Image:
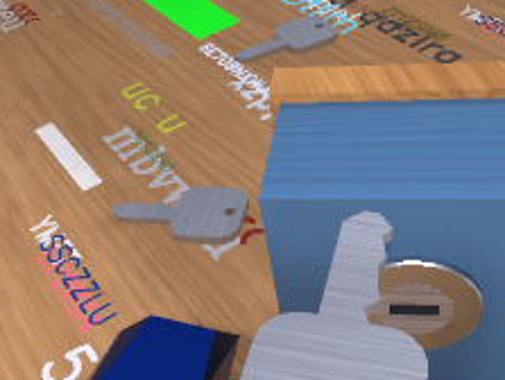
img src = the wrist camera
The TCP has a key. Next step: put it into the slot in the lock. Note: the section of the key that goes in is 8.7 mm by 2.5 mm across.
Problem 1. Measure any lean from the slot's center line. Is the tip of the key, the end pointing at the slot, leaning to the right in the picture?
Yes
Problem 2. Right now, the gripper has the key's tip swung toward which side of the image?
Right
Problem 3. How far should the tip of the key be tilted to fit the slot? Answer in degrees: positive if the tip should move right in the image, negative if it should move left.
-7°
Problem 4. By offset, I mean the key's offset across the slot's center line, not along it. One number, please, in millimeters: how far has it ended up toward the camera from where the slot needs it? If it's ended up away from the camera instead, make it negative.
+25.9 mm
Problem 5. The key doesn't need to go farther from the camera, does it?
Yes, it does.
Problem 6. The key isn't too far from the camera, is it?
No, it isn't.
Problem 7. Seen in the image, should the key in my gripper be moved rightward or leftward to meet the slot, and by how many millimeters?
Rightward, 7.8 mm
